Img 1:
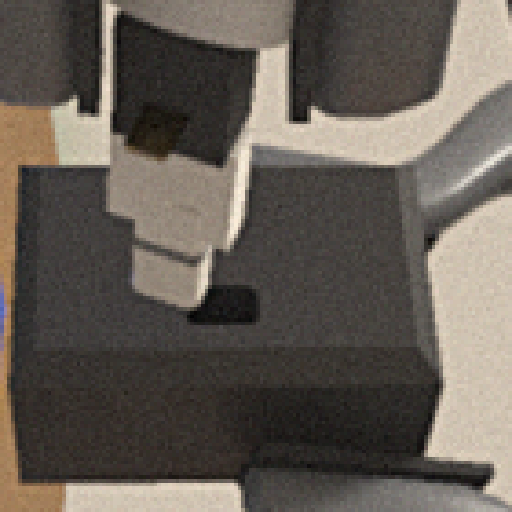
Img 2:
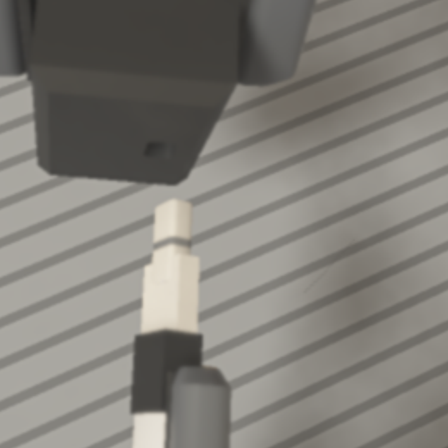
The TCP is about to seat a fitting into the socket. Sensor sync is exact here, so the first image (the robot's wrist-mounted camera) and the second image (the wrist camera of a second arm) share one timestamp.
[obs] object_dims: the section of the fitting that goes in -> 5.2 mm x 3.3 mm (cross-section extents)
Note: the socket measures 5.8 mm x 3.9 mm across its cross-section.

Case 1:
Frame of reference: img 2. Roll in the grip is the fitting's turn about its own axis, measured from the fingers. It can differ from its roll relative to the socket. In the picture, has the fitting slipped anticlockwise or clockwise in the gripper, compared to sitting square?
clockwise
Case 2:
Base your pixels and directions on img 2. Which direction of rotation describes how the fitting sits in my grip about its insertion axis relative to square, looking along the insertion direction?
Clockwise
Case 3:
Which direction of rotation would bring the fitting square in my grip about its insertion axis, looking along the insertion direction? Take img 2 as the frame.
Counterclockwise
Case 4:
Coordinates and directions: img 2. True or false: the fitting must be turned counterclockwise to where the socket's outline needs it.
True
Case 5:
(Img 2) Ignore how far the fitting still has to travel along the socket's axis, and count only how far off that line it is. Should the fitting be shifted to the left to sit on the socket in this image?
Yes
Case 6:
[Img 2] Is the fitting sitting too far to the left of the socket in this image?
No
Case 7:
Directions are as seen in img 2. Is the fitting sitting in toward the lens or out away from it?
out
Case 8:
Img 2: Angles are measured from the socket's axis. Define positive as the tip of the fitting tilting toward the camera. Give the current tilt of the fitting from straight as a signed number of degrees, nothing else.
-2
